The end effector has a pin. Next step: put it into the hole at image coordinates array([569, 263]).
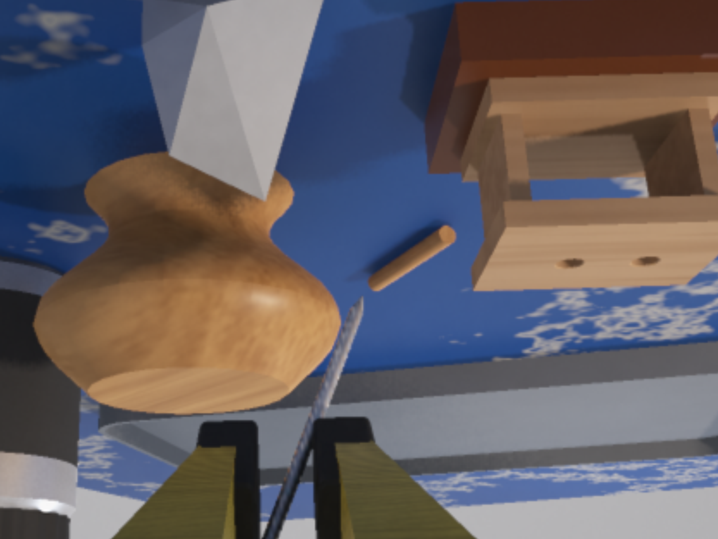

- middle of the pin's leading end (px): [362, 296]
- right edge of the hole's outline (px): [583, 262]
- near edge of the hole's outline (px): [570, 259]
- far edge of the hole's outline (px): [568, 268]
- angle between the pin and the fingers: 44.6°
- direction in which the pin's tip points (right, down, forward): [0.33, -0.76, 0.55]
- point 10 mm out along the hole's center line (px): [577, 326]
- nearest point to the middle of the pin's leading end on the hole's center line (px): [575, 306]
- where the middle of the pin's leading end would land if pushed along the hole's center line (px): [359, 251]

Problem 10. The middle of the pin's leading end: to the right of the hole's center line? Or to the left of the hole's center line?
left

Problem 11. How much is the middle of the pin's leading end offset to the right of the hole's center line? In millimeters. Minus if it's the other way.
-30

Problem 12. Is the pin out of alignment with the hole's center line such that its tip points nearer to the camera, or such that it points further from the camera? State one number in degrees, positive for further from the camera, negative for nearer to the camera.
20.1

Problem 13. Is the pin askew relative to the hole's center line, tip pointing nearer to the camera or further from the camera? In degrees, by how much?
20.1° further

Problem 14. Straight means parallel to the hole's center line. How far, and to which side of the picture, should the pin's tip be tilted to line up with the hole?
17.7° to the left

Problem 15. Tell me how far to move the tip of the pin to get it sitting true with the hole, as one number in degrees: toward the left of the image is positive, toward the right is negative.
17.7°

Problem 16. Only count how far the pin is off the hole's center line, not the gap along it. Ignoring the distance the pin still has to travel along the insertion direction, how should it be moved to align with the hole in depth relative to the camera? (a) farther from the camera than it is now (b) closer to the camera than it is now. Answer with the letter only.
a
